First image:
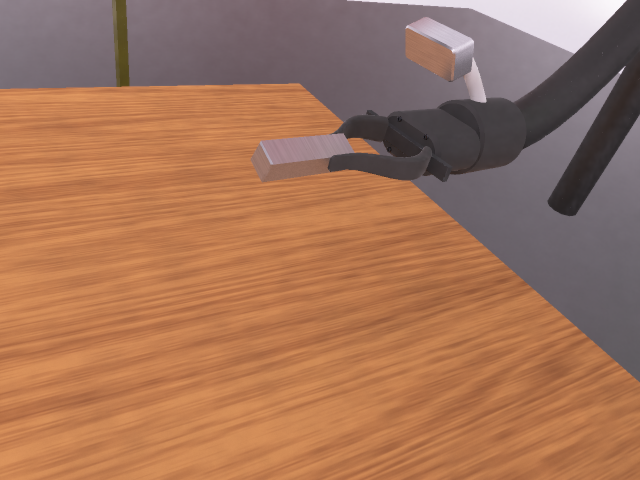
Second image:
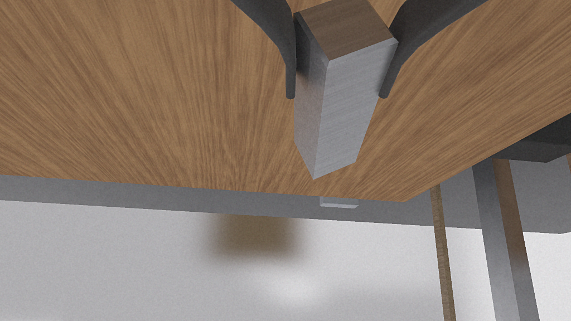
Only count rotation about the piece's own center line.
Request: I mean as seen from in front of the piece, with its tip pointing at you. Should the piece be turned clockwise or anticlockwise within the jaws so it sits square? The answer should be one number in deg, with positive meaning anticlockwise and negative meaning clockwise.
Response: 23.1
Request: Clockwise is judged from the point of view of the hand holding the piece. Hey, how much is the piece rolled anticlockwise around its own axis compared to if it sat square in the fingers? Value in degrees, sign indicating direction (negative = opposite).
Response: 23.1
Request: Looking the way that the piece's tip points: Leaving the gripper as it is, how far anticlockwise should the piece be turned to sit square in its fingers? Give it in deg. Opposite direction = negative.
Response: -23.1
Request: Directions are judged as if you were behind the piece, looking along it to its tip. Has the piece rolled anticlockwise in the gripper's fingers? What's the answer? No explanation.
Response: yes
